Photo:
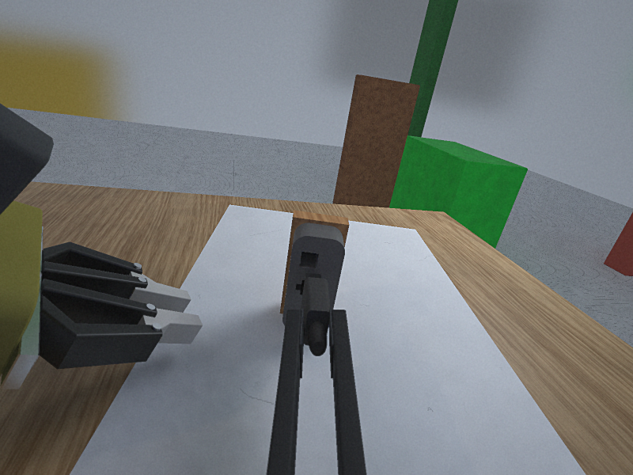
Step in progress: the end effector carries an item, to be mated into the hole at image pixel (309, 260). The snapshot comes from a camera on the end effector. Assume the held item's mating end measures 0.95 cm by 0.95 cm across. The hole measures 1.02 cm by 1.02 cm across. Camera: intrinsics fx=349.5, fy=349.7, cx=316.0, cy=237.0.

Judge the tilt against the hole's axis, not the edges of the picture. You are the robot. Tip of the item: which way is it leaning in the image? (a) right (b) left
b
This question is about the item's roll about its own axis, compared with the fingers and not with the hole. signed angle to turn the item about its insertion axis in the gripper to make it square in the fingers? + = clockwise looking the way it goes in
-8°
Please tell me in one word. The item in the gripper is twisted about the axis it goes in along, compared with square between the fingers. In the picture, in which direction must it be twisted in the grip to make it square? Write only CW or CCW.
CCW
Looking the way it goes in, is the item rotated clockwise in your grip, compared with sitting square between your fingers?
Yes
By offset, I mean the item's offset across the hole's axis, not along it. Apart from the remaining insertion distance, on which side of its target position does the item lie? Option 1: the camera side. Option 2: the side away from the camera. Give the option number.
2
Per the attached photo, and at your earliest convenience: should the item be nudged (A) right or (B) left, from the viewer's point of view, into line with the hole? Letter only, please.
B
